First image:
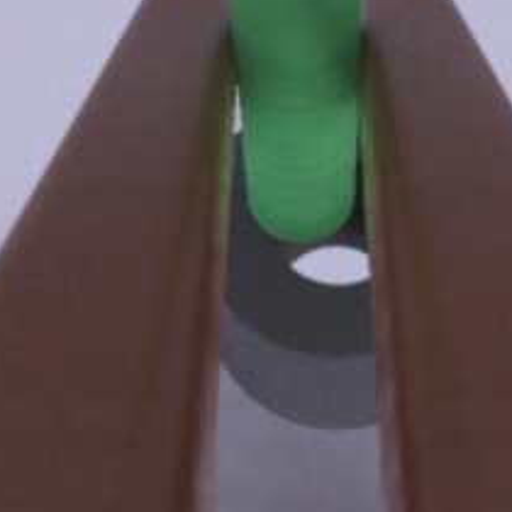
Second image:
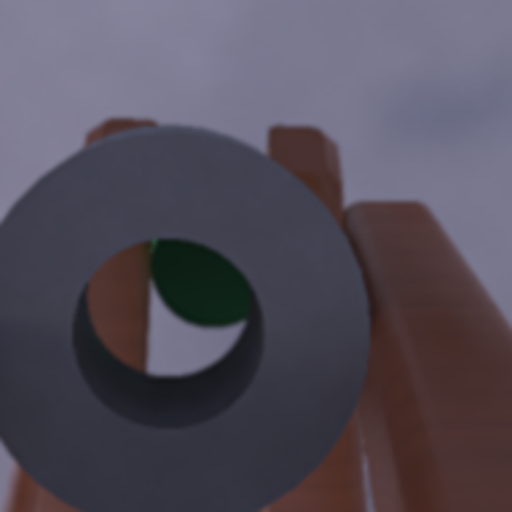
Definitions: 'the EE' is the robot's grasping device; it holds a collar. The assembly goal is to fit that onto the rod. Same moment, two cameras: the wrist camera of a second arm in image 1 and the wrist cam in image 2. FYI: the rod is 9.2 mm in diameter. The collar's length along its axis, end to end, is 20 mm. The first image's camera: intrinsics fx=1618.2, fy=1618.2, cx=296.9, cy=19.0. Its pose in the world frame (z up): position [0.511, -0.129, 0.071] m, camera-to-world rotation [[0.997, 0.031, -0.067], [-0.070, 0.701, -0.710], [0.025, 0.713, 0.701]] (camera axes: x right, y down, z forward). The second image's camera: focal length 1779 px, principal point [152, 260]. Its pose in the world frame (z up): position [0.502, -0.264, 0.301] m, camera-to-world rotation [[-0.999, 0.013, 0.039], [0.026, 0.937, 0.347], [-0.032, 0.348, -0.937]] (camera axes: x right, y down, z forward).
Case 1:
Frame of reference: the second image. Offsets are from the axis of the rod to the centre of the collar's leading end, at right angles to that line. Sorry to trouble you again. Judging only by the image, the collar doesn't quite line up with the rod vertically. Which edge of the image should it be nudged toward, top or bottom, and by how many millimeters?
Top, 2.1 mm
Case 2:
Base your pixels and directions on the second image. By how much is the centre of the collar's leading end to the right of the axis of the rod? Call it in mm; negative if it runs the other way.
-3.3
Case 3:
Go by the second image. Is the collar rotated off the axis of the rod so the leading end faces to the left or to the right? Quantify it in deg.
0°
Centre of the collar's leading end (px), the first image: [338, 219]
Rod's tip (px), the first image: [301, 193]
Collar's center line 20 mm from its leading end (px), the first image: [336, 303]
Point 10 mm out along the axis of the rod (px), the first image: [302, 239]
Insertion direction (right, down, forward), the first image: [-0.01, -0.51, -0.86]
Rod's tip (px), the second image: [213, 266]
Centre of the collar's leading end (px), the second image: [168, 295]
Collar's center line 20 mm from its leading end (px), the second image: [168, 333]
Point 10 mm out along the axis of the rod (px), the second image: [217, 281]
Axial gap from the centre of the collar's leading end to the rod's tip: 0.6 mm
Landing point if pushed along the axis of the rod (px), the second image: [168, 294]
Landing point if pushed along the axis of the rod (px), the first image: [338, 216]
